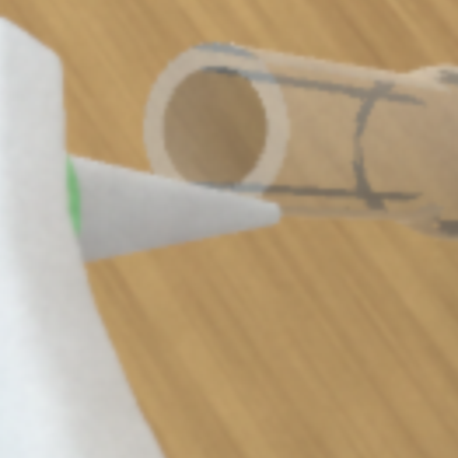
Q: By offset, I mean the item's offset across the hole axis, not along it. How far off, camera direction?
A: 7.6 mm too close to the camera.
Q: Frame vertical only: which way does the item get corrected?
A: Toward the top
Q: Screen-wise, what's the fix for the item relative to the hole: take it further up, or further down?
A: Take it further up on the screen.
